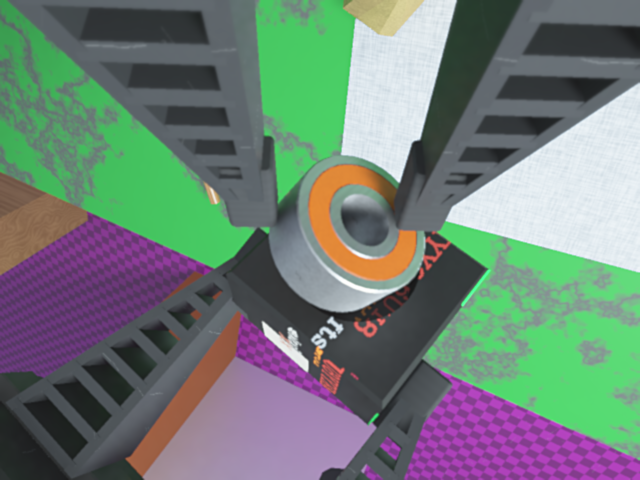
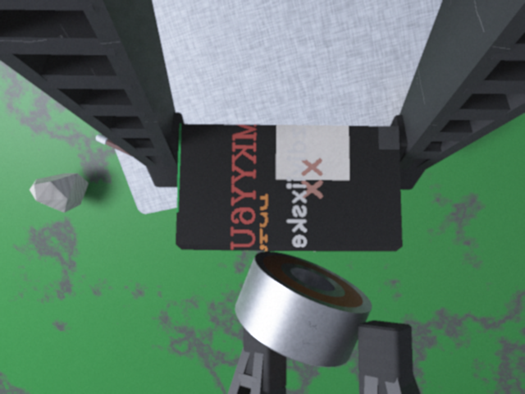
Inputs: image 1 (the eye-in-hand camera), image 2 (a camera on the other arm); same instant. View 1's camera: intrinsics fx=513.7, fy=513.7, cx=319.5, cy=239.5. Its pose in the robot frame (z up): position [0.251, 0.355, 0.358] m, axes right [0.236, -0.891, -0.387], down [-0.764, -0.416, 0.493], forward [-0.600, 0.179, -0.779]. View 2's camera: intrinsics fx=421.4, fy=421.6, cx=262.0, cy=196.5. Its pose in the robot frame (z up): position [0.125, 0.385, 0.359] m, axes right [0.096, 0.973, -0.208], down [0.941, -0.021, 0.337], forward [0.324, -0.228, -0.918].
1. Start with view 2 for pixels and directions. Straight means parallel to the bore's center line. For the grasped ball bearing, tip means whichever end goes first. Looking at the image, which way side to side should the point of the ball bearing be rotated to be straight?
Left

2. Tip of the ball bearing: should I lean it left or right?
Left.

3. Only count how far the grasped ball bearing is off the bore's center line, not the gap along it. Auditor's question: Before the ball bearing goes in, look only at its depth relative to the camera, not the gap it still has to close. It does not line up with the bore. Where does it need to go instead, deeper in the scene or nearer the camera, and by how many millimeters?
Deeper in the scene, 3 mm

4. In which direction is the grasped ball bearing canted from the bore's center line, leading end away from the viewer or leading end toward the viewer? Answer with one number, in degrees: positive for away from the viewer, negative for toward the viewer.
-14

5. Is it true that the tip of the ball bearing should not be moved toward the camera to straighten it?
Yes
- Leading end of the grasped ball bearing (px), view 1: [332, 245]
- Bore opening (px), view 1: [354, 258]
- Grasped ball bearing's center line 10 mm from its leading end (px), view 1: [354, 227]
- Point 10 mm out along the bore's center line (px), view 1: [359, 240]
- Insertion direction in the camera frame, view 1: [-0.03, 0.46, 0.89]
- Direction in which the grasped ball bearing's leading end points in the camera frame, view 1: [-0.47, 0.38, 0.80]
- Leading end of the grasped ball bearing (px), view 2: [312, 279]
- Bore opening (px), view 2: [293, 251]
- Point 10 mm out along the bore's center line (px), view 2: [293, 289]
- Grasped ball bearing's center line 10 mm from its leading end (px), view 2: [298, 314]
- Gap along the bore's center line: 7 mm
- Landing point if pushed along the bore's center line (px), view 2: [312, 251]
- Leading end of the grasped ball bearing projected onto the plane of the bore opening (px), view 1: [330, 258]
